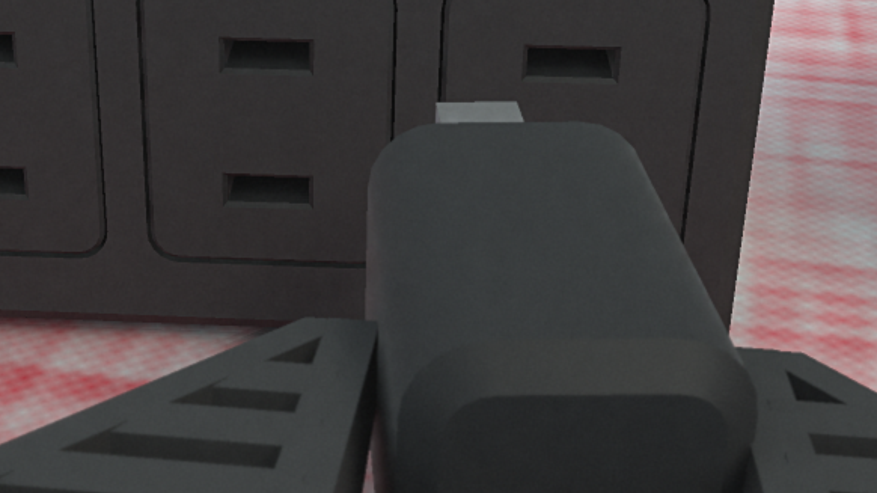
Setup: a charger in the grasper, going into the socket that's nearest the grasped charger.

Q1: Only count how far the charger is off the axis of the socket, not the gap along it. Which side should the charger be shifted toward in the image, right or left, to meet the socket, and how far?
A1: Right, 8.1 mm

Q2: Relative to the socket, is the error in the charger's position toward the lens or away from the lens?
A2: Toward the lens

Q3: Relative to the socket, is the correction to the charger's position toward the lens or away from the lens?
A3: Away from the lens

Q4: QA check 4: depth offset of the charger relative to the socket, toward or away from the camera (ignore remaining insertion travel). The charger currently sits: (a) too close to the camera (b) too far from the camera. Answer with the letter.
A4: a

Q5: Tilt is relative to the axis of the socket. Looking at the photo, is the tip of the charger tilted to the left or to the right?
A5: To the left.

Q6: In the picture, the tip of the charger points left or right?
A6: left

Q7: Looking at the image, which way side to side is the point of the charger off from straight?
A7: Left
